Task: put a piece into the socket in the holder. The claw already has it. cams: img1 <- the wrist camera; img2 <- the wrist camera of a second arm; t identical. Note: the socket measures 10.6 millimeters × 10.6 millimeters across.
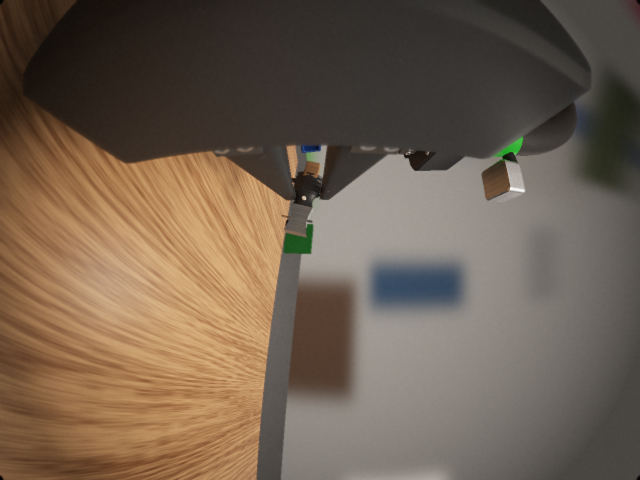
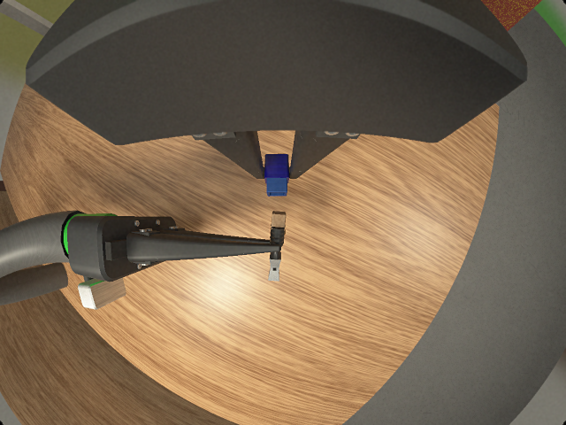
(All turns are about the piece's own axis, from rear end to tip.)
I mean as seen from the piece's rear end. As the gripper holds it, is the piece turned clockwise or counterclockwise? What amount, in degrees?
0°
